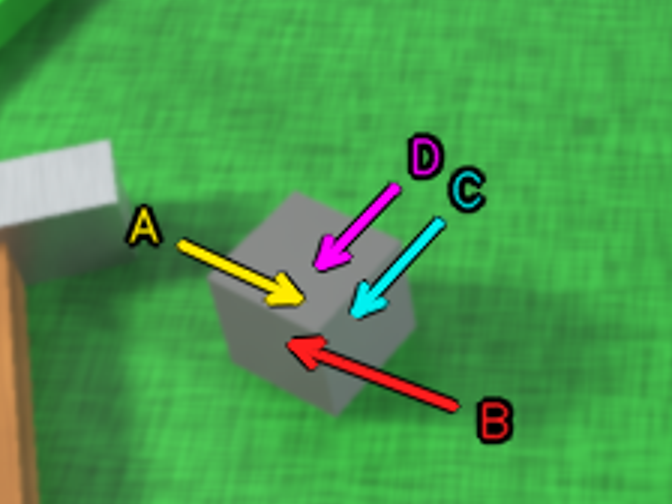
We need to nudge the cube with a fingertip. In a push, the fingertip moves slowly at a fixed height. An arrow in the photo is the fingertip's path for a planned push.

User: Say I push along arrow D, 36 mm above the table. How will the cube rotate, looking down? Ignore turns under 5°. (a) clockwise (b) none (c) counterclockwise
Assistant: b
